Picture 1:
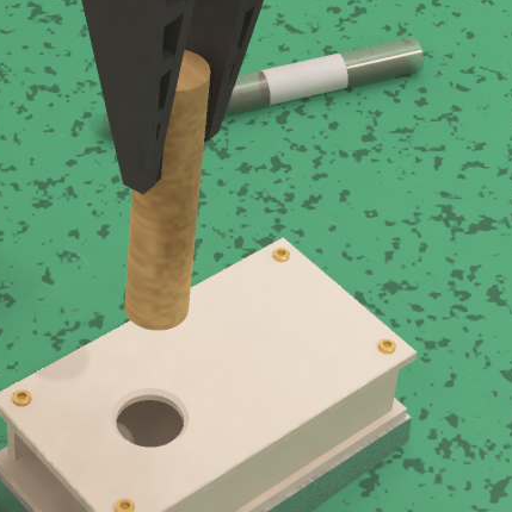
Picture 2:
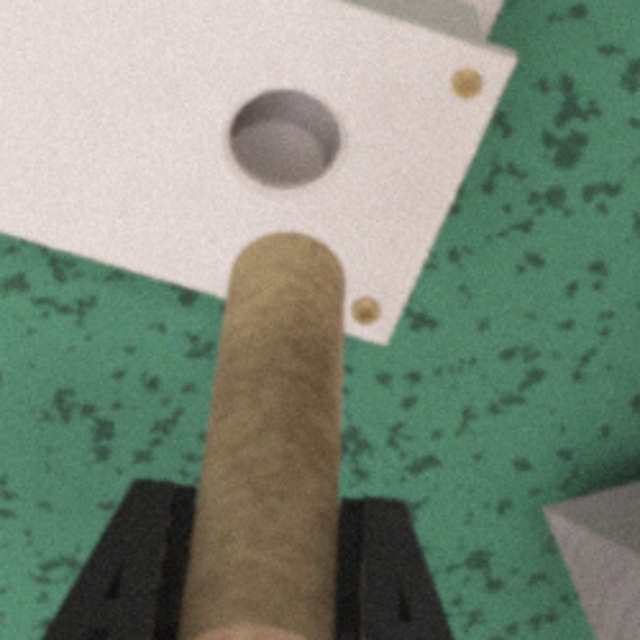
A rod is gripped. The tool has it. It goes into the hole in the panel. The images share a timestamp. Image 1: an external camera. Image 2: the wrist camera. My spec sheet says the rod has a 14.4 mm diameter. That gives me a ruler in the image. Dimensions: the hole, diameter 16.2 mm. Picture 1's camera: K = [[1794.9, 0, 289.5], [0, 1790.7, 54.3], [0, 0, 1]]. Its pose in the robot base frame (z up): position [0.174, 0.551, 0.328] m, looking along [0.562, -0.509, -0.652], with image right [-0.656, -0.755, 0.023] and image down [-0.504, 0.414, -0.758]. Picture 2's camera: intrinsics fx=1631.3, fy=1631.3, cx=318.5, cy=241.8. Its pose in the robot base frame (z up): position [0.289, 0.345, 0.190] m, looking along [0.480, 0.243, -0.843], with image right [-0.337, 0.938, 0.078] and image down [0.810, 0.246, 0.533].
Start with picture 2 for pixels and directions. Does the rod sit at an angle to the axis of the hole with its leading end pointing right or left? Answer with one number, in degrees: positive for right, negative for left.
+2
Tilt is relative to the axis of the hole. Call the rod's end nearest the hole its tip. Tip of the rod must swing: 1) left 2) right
1
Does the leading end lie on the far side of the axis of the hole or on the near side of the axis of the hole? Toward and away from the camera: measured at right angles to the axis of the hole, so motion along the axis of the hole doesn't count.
Near side
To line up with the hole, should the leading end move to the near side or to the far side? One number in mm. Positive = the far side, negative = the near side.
+0.7
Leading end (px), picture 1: [156, 307]
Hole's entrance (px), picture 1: [150, 417]
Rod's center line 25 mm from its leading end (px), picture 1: [163, 224]
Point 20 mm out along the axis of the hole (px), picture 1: [153, 360]
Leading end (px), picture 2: [287, 281]
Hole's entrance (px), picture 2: [284, 143]
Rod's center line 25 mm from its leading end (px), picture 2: [277, 401]
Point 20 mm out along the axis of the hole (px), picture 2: [282, 212]
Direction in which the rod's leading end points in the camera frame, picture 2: [0.03, -0.51, 0.86]
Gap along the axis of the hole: 38.4 mm
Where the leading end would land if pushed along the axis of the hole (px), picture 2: [290, 139]
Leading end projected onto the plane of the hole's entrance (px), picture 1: [150, 421]
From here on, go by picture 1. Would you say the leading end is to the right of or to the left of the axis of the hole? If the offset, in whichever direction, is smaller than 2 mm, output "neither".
neither
